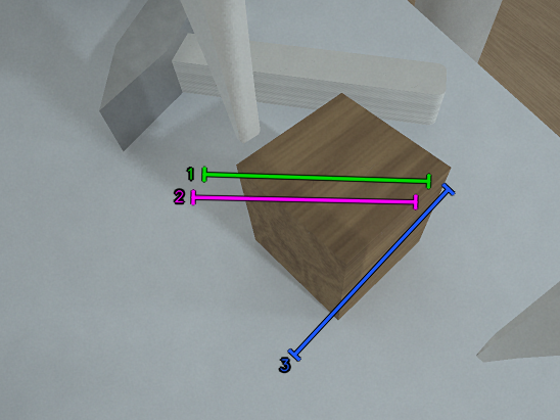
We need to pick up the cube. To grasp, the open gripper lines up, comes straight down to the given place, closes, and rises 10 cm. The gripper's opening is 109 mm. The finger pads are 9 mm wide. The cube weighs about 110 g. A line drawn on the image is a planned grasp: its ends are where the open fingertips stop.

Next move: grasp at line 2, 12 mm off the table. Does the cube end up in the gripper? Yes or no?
No
